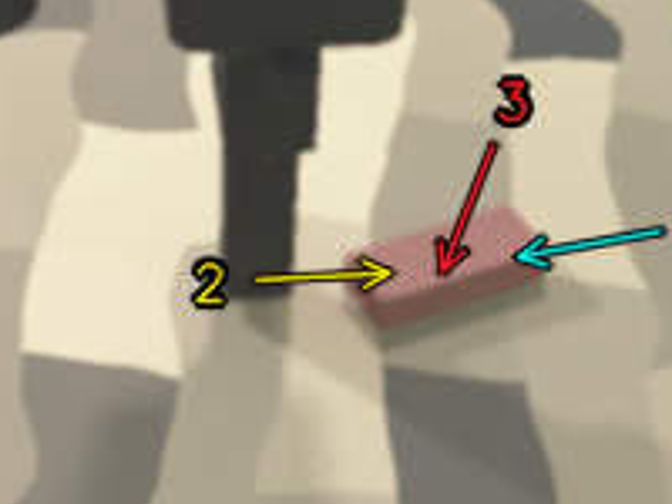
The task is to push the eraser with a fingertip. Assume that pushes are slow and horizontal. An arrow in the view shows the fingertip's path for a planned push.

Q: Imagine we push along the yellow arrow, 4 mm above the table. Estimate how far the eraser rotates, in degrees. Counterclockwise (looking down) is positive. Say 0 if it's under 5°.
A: 0
